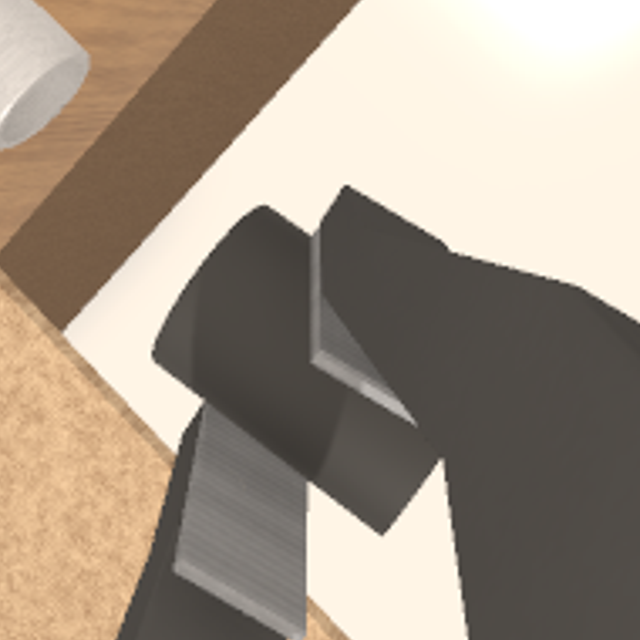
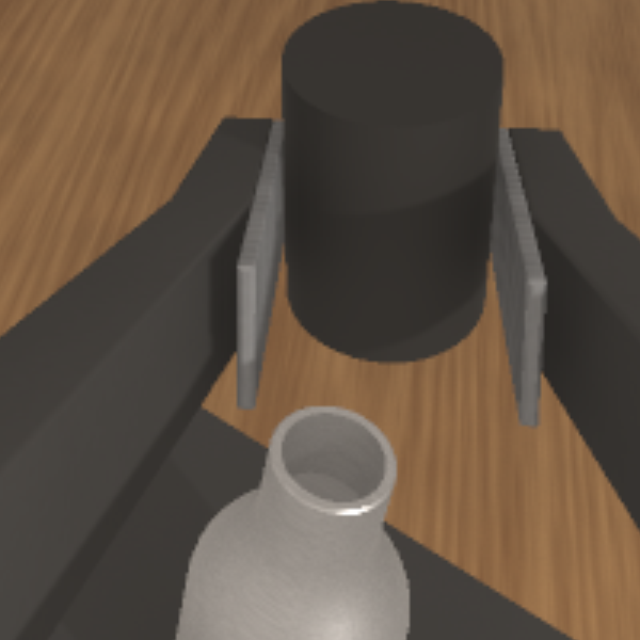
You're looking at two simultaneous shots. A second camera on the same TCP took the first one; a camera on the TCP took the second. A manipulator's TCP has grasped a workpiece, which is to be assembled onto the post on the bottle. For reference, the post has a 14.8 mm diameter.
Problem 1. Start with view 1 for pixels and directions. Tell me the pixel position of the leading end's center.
[210, 282]
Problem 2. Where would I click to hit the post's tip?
[43, 102]
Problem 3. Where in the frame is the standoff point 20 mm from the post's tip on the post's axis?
[168, 228]
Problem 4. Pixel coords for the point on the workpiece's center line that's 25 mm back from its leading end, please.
[408, 427]
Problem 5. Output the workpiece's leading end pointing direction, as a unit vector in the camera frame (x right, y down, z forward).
[-0.79, -0.55, 0.27]
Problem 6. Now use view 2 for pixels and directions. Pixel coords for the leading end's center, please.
[385, 289]
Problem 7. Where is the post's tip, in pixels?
[333, 456]
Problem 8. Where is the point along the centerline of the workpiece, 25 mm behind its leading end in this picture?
[390, 92]
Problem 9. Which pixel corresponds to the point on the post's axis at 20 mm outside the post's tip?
[365, 332]
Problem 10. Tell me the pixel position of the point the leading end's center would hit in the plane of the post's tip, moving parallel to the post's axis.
[339, 462]
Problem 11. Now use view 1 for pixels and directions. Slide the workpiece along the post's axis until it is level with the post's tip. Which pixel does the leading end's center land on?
[36, 107]
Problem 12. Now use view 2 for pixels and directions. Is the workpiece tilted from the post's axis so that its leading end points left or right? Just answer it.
Right
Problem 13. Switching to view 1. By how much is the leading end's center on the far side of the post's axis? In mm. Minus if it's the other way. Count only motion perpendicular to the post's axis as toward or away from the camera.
0
